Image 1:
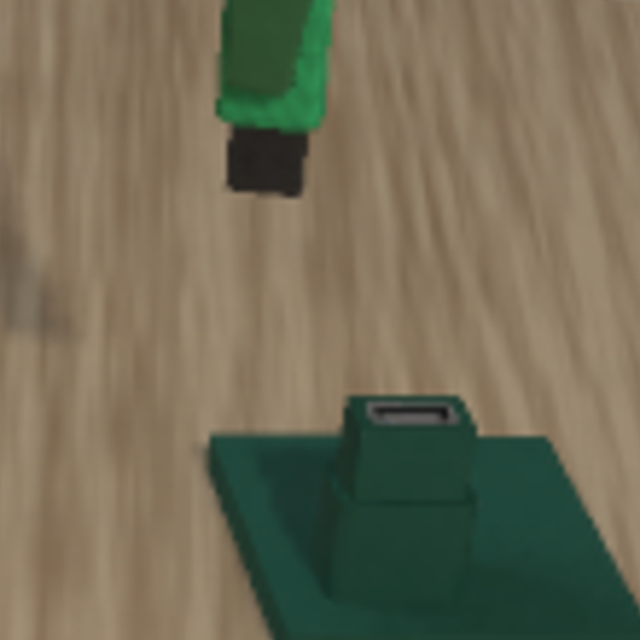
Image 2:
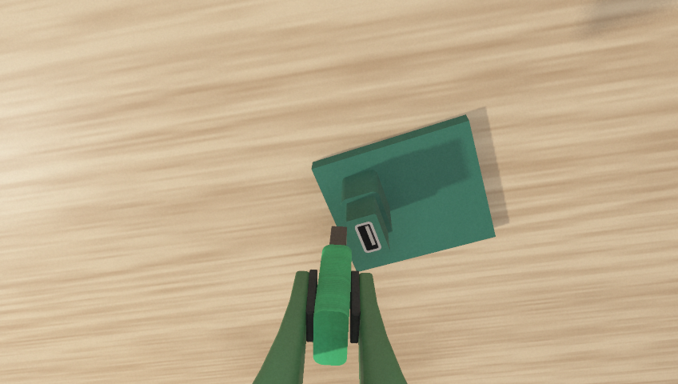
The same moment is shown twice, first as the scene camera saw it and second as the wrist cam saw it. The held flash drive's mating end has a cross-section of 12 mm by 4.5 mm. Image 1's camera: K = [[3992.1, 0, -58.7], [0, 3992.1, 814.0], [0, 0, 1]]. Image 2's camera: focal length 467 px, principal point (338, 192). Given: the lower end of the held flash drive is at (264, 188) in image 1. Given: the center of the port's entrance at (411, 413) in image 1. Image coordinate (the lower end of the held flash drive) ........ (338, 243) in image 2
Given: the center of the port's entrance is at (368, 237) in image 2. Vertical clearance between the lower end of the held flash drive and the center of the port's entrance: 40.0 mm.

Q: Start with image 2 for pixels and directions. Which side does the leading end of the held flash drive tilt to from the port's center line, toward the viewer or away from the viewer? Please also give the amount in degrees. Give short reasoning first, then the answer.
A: If it were straight, the held flash drive would be seen about 38° from end-on
It's seen about 35° from end-on
Its tail end leans 38 - 35 = 3° toward the viewer, so its leading end points away from the viewer
So: away, 3°

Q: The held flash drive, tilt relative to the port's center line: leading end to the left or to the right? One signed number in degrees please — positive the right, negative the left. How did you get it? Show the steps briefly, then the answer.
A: Leading end at (338, 243)
30 mm back along its center line: (332, 317)
If it were straight, that would be at (335, 322)
The difference has a component of 3.0 px to the left
At about 4.26 px/mm, that's 3.0 / 4.26 = 0.7 mm
Its tail end leans asin(0.7 / 30) = 1° that way, so its leading end points to the right
So: 1

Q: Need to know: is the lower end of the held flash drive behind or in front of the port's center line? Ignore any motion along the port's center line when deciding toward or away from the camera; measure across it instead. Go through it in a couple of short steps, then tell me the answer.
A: Image 2: leading end at (338, 243), port at (368, 237)
Image 1: leading end at (264, 188), port at (411, 413)
Let g be the gap along the axis, d the offset away from image 2's camera, and s the offset to the right in image 2
s ≈ -9.9 mm
In image 2 it looks 1.3 mm out along the axis: 0.6 g + 0.8 d + 0.04 s = 1.3
In image 1 it looks 31.4 mm out along the axis: 0.89 g - 0.01 d + 0.45 s = 31.4
Solving: g = 40.0 mm, d = -27.9 mm
So: in front

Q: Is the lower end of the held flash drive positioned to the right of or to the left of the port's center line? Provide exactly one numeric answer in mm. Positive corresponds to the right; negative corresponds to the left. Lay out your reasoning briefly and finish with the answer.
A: Leading end at (338, 243), port at (368, 237)
Gap along the axis ≈ 40.0 mm
Pushed straight in, it lands at (341, 175)
Its miss has a component of 26.2 px to the left
Scale that way ≈ 2.64 px/mm
Offset = 26.2 / 2.64 = 9.9 mm
So: -9.9

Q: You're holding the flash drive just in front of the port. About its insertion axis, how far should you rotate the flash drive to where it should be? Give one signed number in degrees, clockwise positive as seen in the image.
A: -21°

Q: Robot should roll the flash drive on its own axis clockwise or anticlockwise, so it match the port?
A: anticlockwise
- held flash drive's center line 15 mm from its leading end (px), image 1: (271, 100)
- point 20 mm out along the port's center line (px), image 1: (429, 303)
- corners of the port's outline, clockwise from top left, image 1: (371, 405), (445, 406), (452, 421), (378, 420)
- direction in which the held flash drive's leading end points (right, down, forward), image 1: [-0.02, 0.83, 0.56]
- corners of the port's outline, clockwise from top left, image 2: (357, 226), (369, 223), (379, 247), (367, 251)
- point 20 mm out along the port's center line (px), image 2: (369, 271)
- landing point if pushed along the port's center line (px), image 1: (234, 413)
